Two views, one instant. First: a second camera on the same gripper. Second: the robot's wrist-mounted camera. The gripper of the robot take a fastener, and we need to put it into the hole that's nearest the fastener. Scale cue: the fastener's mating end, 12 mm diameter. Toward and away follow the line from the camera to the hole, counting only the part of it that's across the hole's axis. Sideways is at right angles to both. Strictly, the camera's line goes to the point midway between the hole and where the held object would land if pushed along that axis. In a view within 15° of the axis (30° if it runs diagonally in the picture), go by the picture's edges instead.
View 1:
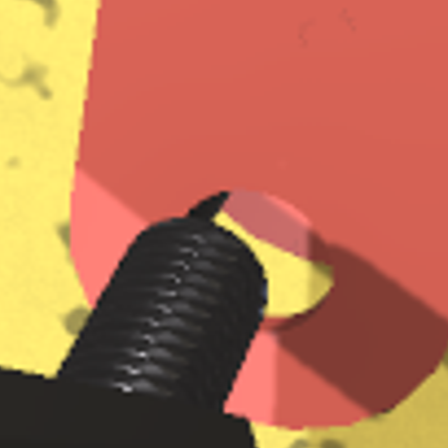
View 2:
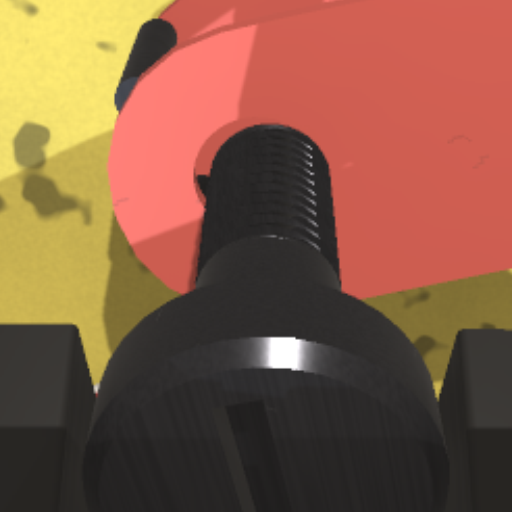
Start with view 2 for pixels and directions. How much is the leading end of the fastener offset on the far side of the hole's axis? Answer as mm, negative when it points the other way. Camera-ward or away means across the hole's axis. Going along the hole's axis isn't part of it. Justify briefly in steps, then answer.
View 2: leading end at (269, 177), hole at (256, 176)
View 1: leading end at (196, 279), hole at (251, 262)
Let g be the gap along the axis, d the offset away from view 2's camera, and s the offset to the right in view 2
s ≈ 1.3 mm
In view 2 it looks 0.1 mm out along the axis: 0.38 g + 0.92 d - 0.01 s = 0.1
In view 1 it looks 3.3 mm out along the axis: 0.56 g - 0.03 d - 0.83 s = 3.3
Solving: g = 7.7 mm, d = -3.0 mm
=> -3.0
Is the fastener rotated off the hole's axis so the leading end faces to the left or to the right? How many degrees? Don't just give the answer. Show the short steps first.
Leading end at (269, 177)
30 mm back along its center line: (267, 350)
If it were straight, that would be at (275, 336)
The difference has a component of 8.0 px to the left
At about 13.78 px/mm, that's 8.0 / 13.78 = 0.6 mm
Its tail end leans asin(0.6 / 30) = 1° that way, so its leading end points to the right
=> 1° right
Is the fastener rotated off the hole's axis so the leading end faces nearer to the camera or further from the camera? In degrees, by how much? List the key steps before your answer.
If it were straight, the fastener would be seen about 23° from end-on
It's seen about 25° from end-on
Its tail end leans 25 - 23 = 2° further from the camera, so its leading end points nearer to the camera
=> 2° nearer
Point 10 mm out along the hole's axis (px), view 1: (216, 325)
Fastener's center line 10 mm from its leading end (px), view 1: (160, 351)
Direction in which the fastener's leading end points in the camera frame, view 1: [0.32, -0.39, 0.86]
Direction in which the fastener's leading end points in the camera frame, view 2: [0.00, -0.61, 0.79]
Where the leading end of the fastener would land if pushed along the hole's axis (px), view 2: (268, 149)
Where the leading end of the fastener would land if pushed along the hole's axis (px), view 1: (224, 233)
